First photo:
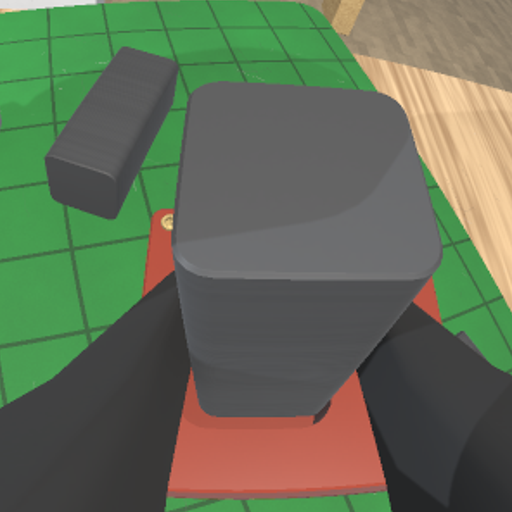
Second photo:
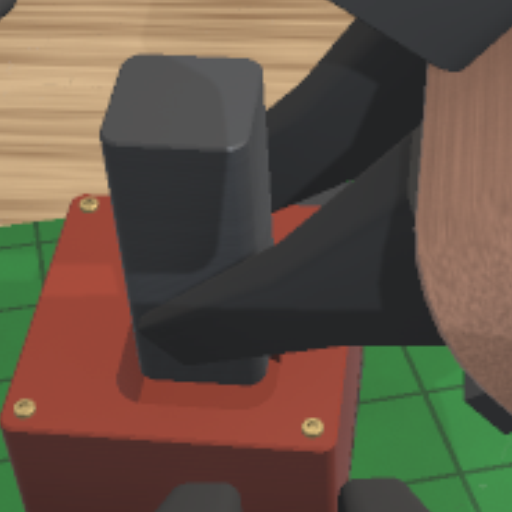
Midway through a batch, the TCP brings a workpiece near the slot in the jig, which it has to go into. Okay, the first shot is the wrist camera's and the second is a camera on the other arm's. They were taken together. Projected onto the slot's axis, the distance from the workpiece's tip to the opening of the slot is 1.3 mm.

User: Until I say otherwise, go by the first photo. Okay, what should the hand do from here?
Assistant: It's lined up and straight, so push it straight in.
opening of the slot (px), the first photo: (253, 354)
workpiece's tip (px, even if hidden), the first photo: (260, 358)
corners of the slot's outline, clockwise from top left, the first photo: (180, 284), (322, 287), (334, 427), (172, 427)
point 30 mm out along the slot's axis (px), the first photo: (263, 303)
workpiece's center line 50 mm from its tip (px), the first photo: (286, 251)
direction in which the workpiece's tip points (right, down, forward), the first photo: [-0.11, 0.59, 0.80]
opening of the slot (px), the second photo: (203, 345)
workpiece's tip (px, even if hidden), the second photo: (210, 336)
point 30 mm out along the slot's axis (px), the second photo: (192, 253)
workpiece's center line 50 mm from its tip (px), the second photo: (191, 173)
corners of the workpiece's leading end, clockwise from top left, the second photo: (161, 290), (277, 296), (262, 386), (139, 378)
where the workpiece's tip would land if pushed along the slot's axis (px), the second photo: (210, 340)
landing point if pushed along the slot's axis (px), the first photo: (260, 359)
